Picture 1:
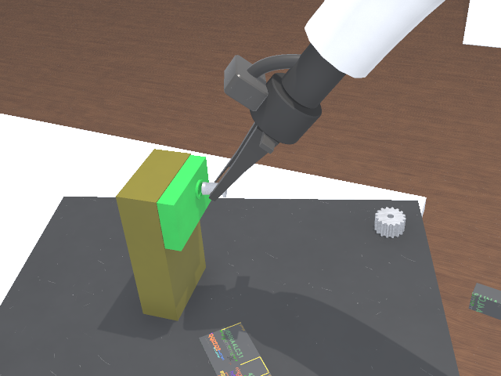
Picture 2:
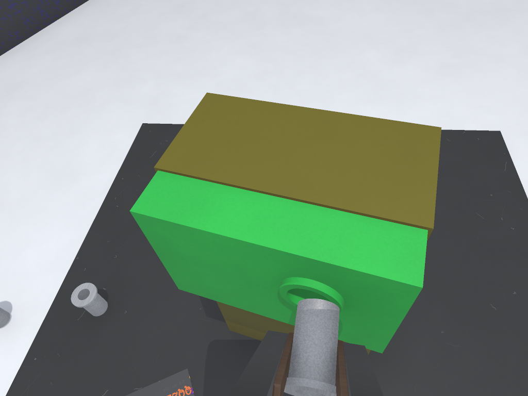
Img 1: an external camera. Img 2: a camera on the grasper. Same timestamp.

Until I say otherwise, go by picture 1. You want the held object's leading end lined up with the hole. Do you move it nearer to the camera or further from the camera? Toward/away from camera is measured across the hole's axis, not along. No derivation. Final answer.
Nearer
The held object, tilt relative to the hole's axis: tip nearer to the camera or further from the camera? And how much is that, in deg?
7° nearer
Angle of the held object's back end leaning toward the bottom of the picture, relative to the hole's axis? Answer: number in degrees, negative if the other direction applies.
-5
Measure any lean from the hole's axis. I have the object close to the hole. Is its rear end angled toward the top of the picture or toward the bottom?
Top
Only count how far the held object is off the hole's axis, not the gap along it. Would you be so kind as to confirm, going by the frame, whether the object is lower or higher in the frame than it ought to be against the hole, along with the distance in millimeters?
Higher, 1.9 mm
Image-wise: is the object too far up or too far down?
Too far up
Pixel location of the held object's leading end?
[202, 188]
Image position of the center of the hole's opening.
[200, 189]
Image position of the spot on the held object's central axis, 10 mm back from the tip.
[211, 188]
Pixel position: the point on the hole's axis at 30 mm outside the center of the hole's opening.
[225, 193]
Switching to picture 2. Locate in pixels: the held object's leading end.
[318, 307]
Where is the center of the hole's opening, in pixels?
[309, 300]
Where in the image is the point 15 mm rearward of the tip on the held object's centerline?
[314, 352]
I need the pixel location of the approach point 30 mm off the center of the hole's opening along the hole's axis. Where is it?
[283, 392]
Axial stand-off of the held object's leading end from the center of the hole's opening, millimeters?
1.2 mm
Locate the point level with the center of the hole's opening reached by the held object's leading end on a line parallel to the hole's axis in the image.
[319, 303]
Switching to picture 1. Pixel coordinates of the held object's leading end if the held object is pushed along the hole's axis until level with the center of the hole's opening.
[201, 188]
